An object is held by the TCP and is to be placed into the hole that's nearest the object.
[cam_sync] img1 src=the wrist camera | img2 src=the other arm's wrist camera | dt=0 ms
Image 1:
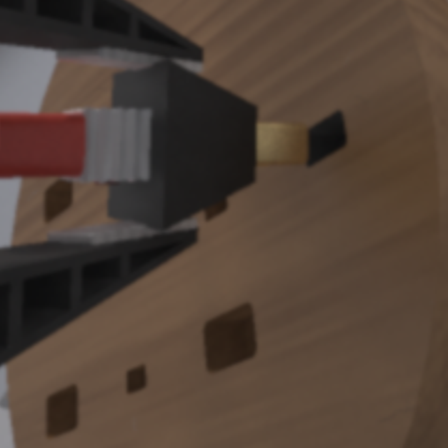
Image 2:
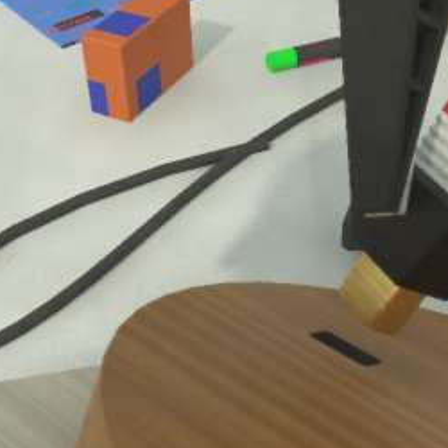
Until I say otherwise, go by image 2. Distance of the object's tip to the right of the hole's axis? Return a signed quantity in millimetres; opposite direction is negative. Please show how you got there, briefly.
Tip at (366, 313), hole at (345, 348)
Gap along the axis ≈ 7.3 mm
Pushed straight in, it lands at (351, 348)
Its miss has a component of 5.5 px to the right
Scale that way ≈ 5.42 px/mm
Offset = 5.5 / 5.42 = 1.0 mm
=> 1.0
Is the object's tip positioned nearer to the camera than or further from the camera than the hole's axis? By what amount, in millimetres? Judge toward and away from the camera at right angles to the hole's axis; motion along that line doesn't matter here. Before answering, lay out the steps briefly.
Image 2: tip at (366, 313), hole at (345, 348)
Image 1: tip at (292, 143), hole at (323, 138)
Let g be the gap along the axis, d the offset away from image 2's camera, and s the offset to the right in image 2
s ≈ 1.0 mm
In image 2 it looks 7.4 mm out along the axis: 0.96 g + 0.29 d = 7.4
In image 1 it looks 5.5 mm out along the axis: 0.79 g - 0.47 d + 0.4 s = 5.5
Solving: g = 7.3 mm, d = 1.4 mm
=> further, 1.4 mm
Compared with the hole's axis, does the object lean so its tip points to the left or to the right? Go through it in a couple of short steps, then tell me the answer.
Tip at (366, 313)
20 mm back along its center line: (429, 224)
If it were straight, that would be at (408, 212)
The difference has a component of 23.2 px to the right
At about 5.76 px/mm, that's 23.2 / 5.76 = 4.0 mm
Its tail end leans asin(4.0 / 20) = 12° that way, so its tip points to the left
=> left
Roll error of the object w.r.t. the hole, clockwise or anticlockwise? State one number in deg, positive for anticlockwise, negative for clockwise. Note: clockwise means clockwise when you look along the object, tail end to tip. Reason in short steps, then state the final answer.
Across its tip, its midline runs from (349, 294) to (383, 333)
Matched to the hole, that would run from (341, 292) to (391, 334)
So it's rolled about 23° clockwise
=> -23
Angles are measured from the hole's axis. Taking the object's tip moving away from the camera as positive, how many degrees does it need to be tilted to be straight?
-4°
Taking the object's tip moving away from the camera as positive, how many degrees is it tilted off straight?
4°
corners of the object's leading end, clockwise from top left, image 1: (278, 125), (308, 123), (307, 163), (277, 162)
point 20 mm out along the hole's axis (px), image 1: (232, 127)
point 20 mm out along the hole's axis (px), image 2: (386, 249)
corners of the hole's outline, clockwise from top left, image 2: (306, 333), (326, 330), (384, 362), (365, 367)
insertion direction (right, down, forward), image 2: [-0.31, 0.89, 0.34]
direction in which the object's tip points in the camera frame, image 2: [-0.47, 0.77, 0.42]
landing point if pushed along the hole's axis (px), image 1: (323, 147)
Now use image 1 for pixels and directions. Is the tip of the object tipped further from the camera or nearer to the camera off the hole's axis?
nearer
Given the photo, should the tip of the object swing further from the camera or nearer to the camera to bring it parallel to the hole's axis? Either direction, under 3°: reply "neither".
further
